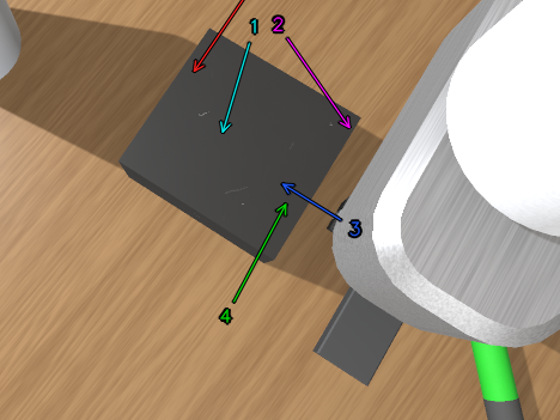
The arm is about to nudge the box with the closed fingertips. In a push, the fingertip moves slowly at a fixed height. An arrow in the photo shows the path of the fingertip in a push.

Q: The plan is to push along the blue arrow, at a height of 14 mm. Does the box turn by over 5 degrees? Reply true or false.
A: false
